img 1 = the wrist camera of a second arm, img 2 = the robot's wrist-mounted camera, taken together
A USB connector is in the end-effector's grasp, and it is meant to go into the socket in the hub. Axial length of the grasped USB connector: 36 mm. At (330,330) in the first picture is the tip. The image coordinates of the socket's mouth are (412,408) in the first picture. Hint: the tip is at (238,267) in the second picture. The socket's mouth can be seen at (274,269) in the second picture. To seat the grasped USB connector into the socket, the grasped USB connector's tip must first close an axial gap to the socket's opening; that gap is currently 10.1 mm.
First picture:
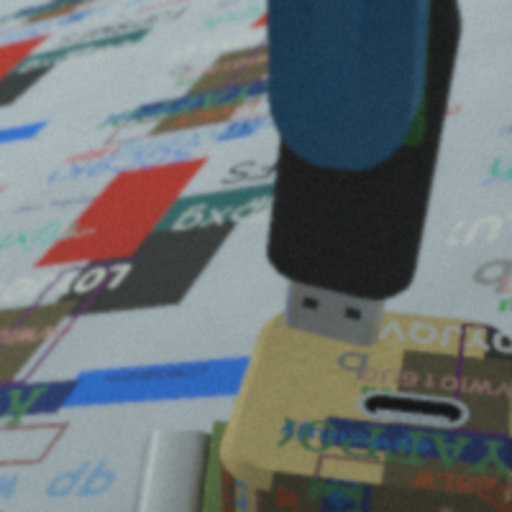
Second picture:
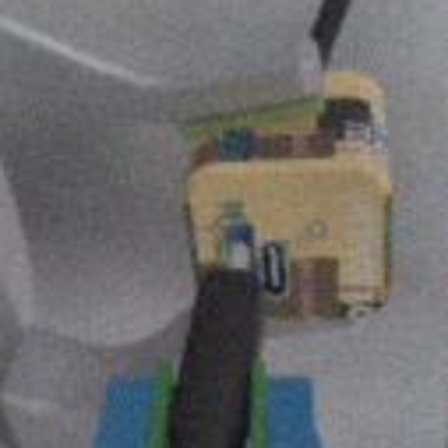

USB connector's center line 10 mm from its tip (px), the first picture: (345,234)
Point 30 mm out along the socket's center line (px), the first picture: (431,108)
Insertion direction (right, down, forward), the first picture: [-0.01, 0.89, 0.45]
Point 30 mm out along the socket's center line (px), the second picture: (264,411)
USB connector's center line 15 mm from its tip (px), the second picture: (224,348)
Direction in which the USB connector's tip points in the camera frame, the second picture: [0.09, -0.72, 0.69]
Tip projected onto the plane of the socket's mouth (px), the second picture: (243,226)
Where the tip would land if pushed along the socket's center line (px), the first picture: (327,425)
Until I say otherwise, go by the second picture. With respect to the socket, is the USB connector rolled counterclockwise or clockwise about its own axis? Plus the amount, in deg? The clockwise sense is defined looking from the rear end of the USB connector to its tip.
5° clockwise
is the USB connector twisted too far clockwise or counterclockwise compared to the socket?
clockwise
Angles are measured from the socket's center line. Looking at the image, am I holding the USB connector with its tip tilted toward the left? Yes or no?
No
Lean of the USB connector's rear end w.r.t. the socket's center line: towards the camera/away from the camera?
Away
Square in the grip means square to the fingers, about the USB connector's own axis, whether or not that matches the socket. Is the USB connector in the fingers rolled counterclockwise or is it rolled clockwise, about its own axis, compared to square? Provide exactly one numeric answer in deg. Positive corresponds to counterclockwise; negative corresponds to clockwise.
-1
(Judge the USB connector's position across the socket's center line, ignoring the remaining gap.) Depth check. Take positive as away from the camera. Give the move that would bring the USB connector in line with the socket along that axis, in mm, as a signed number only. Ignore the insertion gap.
+7
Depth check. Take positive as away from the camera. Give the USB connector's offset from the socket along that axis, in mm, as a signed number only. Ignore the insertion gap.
-7
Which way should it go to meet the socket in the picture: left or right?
Right
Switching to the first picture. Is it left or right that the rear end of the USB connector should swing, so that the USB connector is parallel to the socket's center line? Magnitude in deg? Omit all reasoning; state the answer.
6° left
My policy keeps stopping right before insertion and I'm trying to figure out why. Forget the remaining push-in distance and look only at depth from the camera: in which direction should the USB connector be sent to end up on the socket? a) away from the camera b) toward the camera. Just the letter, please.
a
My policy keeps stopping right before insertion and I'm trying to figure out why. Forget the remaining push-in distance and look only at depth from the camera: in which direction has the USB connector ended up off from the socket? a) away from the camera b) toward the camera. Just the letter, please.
b
